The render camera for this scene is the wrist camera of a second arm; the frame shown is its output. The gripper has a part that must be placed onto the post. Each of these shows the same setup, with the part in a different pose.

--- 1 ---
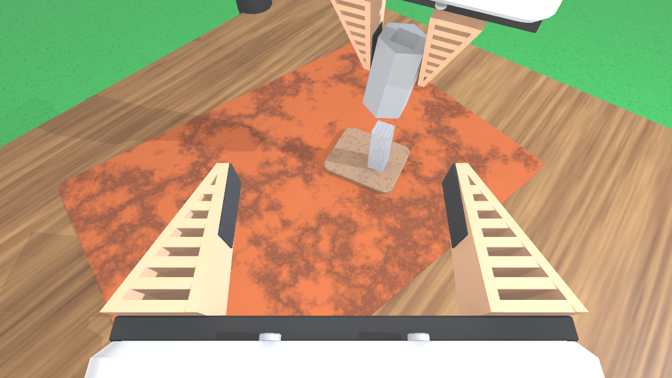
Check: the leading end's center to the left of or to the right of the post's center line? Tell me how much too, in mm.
Left, 1.8 mm
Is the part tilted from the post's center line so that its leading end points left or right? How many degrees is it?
Left, 7°
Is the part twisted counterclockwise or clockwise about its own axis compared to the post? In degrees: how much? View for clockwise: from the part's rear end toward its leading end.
0°
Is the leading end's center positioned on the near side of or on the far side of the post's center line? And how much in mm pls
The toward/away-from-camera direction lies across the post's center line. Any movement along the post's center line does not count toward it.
Far side, 0.6 mm
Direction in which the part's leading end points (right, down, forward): [-0.11, 0.51, 0.85]
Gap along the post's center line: 21.9 mm

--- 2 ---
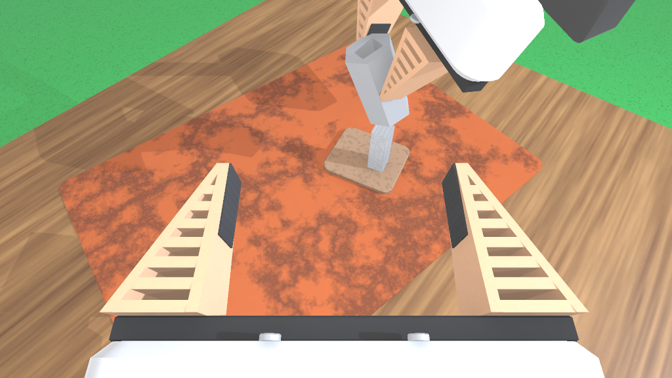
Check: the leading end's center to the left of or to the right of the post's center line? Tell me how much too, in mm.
Right, 2.0 mm
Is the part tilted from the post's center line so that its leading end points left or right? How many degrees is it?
Right, 22°
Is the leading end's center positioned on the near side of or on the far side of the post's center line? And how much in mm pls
Near side, 1.4 mm
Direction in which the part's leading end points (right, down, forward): [0.37, 0.56, 0.74]
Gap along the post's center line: 17.7 mm

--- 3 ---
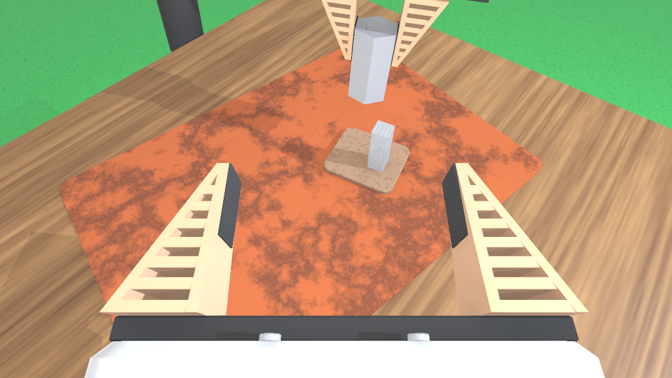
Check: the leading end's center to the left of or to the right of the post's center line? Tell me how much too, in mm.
Left, 14.5 mm
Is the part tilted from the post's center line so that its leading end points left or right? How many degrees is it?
Left, 3°
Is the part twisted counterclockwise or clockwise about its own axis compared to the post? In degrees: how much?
Counterclockwise, 16°
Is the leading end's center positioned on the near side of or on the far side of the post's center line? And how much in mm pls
Far side, 25.1 mm
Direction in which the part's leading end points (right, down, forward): [-0.06, 0.63, 0.78]
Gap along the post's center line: 8.5 mm

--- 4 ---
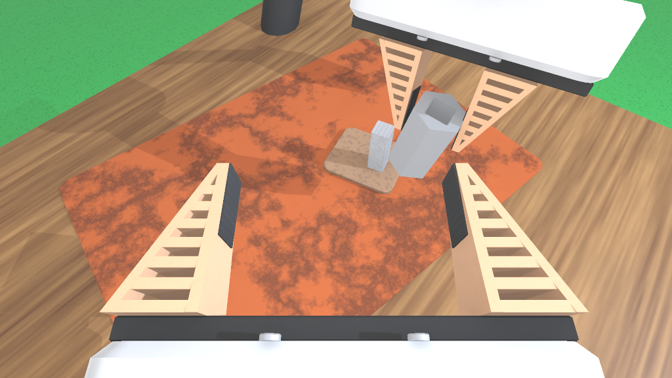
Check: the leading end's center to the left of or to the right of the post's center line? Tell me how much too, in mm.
Right, 21.0 mm
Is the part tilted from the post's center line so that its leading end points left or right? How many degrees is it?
Left, 10°
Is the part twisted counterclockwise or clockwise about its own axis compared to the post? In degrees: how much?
Clockwise, 5°
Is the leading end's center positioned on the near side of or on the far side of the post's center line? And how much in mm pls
Near side, 26.2 mm
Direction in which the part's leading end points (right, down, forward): [-0.14, 0.45, 0.88]
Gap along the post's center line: 4.4 mm

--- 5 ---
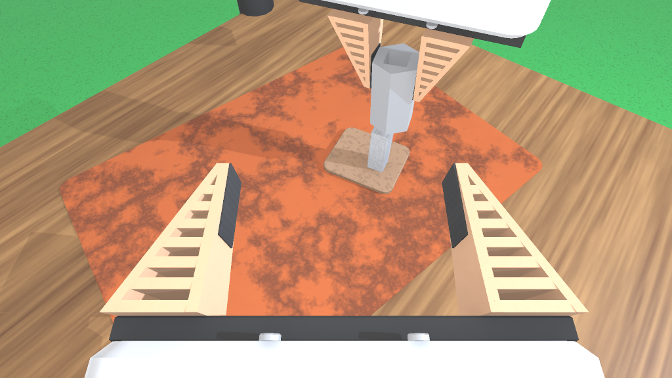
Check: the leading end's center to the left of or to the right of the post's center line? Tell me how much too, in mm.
Right, 4.0 mm
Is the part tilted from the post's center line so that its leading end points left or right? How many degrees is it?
Right, 3°
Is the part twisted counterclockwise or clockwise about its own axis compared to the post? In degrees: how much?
Counterclockwise, 7°
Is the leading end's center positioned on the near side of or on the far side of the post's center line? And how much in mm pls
Far side, 1.0 mm
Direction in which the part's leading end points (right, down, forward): [0.06, 0.56, 0.83]
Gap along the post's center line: 8.5 mm

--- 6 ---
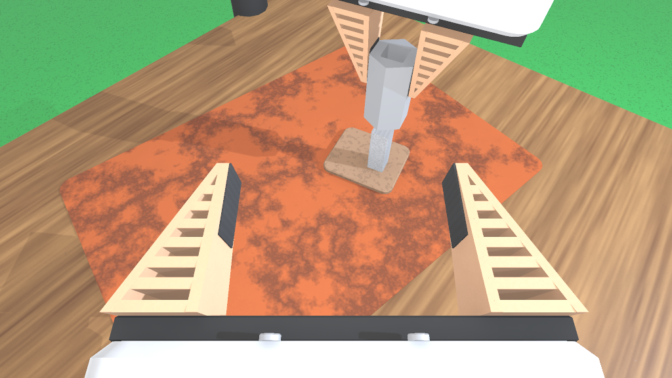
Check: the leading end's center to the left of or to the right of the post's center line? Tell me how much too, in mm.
0.0 mm
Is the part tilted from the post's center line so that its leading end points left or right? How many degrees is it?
0°
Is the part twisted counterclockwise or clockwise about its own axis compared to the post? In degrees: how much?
0°
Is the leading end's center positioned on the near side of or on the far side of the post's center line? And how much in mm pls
0.0 mm
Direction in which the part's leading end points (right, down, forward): [0.00, 0.55, 0.83]
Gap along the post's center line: 12.0 mm

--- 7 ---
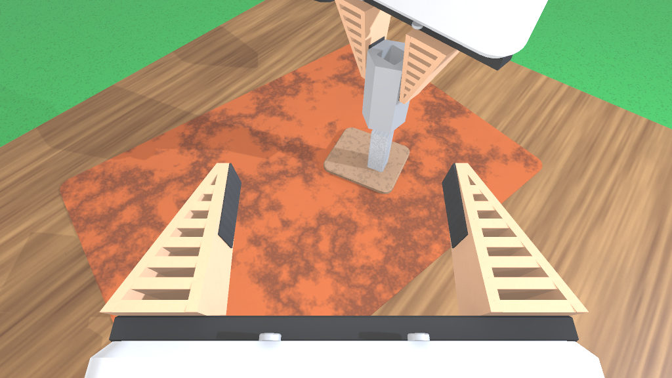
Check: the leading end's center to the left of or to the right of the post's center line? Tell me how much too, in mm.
Left, 1.2 mm
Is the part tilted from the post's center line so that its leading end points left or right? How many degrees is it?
0°
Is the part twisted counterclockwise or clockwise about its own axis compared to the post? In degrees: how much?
Clockwise, 20°
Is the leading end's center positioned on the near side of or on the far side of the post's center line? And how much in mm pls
Near side, 1.1 mm
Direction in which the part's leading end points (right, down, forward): [0.00, 0.55, 0.83]
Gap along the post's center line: 11.6 mm

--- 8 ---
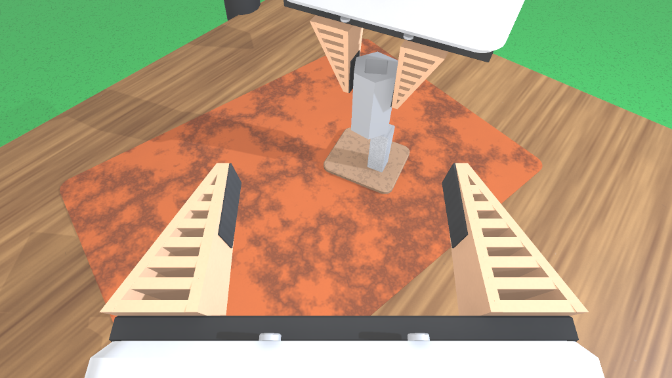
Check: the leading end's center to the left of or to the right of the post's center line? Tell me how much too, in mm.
Left, 9.6 mm
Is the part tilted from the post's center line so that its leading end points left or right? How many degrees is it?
0°
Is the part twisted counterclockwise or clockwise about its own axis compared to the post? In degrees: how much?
Counterclockwise, 19°
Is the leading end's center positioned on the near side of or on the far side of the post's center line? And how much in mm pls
Far side, 2.8 mm
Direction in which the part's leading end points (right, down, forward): [0.00, 0.55, 0.83]
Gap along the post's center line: 0.2 mm
